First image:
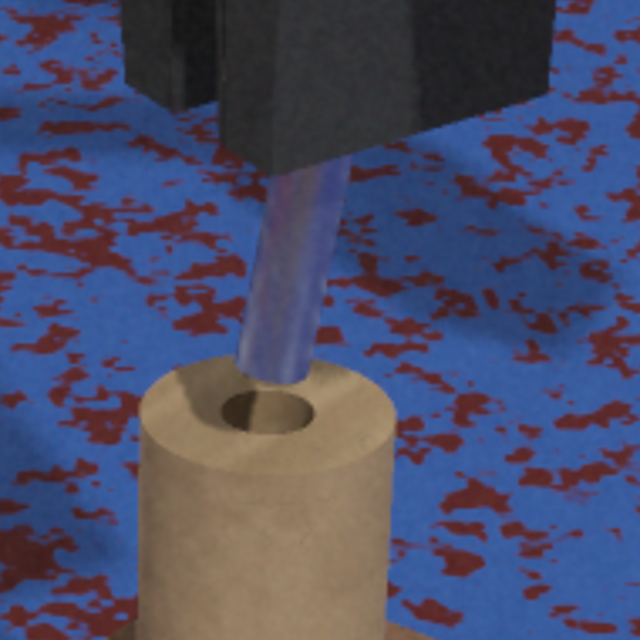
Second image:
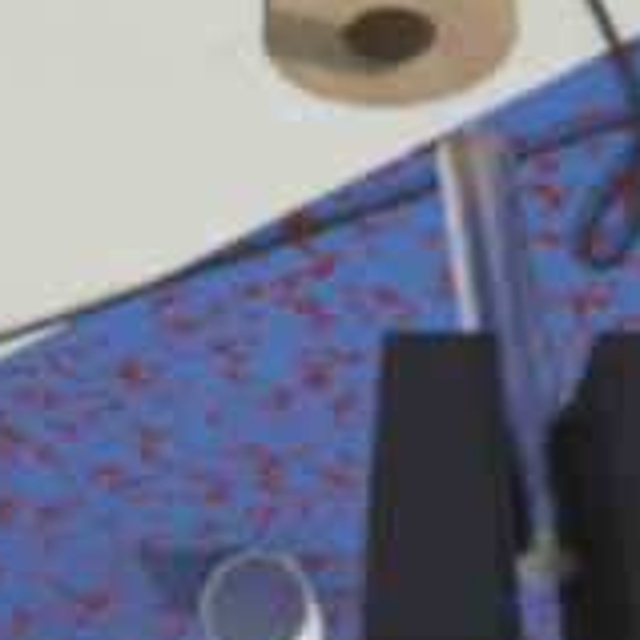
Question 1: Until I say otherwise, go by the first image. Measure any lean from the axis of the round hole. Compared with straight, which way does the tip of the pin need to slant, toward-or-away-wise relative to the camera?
Away from the camera
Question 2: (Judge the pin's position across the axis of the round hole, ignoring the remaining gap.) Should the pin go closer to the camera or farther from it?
Farther
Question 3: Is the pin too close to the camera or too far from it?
Too close
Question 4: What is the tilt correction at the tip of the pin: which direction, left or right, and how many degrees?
Right, 9°
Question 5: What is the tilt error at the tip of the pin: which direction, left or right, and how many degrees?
Left, 9°
